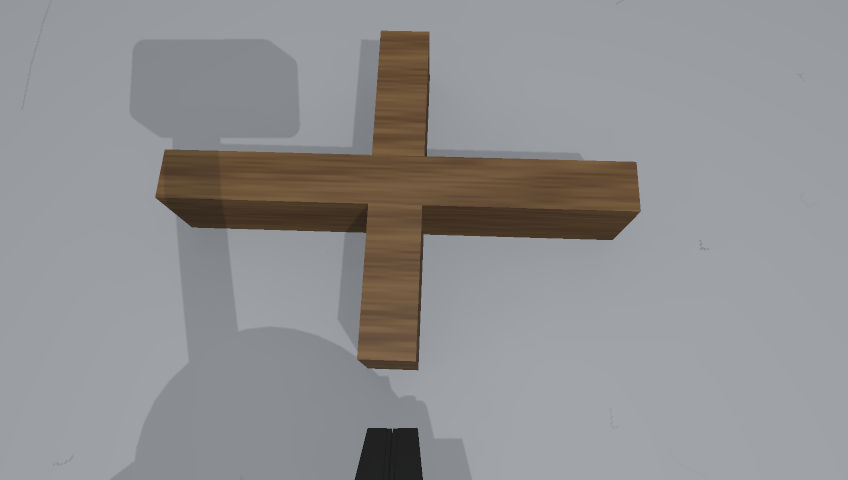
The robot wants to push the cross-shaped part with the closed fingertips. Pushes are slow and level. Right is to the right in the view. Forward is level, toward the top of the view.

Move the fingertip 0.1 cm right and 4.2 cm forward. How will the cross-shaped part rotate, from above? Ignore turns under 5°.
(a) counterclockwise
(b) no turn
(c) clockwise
b
